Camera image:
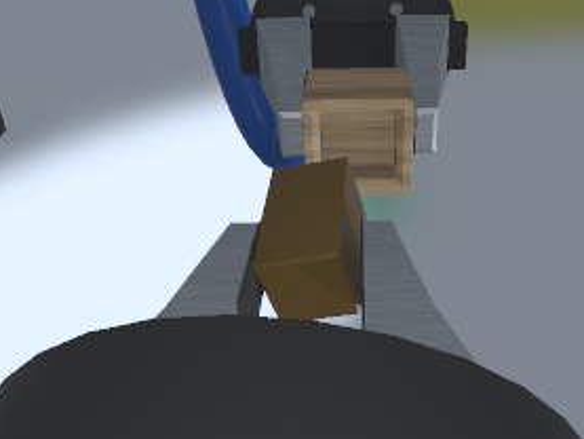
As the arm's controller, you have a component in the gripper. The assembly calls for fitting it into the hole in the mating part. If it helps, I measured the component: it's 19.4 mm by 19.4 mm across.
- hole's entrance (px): (358, 149)
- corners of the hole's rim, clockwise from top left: (318, 116), (397, 115), (395, 181), (322, 182)
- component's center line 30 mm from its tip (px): (310, 276)
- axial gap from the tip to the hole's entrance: 20.0 mm
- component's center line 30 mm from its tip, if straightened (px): (314, 267)
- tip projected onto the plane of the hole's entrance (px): (324, 152)
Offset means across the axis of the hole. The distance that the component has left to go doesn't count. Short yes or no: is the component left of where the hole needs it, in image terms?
Yes
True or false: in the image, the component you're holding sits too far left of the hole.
True
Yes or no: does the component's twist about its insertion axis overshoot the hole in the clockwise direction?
No
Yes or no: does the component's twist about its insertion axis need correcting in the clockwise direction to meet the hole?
Yes
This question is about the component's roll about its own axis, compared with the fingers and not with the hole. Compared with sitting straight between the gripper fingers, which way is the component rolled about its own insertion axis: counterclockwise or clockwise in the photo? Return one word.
counterclockwise
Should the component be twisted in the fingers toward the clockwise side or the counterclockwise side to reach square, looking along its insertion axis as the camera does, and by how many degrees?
the clockwise side, 13.1 degrees
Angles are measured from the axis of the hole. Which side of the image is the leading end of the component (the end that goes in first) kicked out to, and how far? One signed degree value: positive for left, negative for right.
-1.7°
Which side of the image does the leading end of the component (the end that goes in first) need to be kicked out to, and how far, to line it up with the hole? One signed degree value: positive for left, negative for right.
1.7°
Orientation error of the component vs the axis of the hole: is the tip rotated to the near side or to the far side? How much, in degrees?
near side, 5.1 degrees
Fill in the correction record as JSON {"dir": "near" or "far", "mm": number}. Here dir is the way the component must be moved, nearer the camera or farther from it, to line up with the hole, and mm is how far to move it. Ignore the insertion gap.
{"dir": "near", "mm": 1.5}
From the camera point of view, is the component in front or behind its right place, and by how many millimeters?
Behind, 1.5 mm
